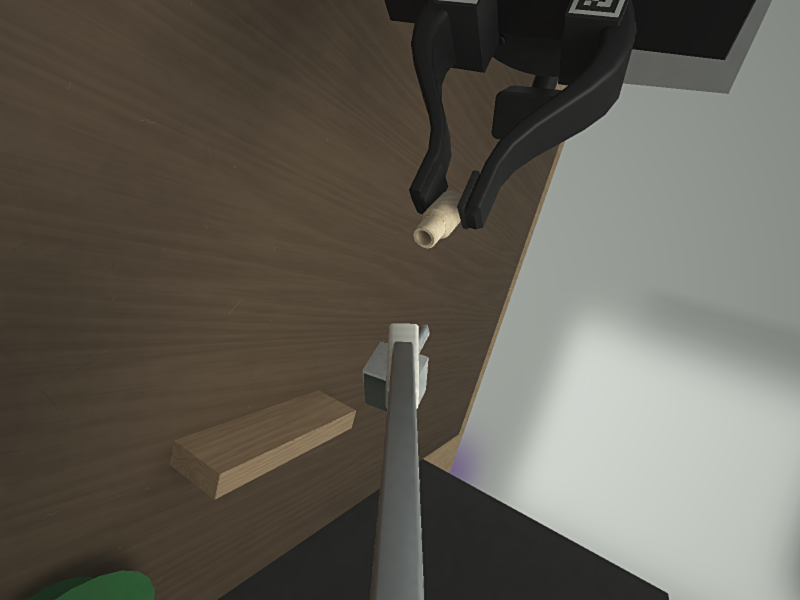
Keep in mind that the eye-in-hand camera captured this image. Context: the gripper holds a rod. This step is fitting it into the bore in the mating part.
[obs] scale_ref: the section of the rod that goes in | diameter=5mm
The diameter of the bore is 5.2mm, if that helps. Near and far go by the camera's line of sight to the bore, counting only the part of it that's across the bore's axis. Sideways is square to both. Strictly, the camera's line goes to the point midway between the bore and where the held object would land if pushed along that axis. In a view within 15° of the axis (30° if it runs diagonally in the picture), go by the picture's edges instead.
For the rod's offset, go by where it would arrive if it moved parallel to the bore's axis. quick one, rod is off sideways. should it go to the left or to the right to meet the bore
to the left
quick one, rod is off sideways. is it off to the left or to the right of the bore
to the right
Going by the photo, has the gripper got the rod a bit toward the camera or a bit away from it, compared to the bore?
A bit away from the camera, 29 mm.
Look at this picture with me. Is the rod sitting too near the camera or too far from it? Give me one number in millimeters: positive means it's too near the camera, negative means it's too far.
-29 mm
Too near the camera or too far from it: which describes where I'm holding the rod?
Too far from it.
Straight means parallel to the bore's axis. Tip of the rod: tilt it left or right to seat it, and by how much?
Right by 5°
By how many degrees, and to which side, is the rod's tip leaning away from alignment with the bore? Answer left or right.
5 degrees, left
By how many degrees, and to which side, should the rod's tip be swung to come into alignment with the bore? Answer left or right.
5 degrees, right
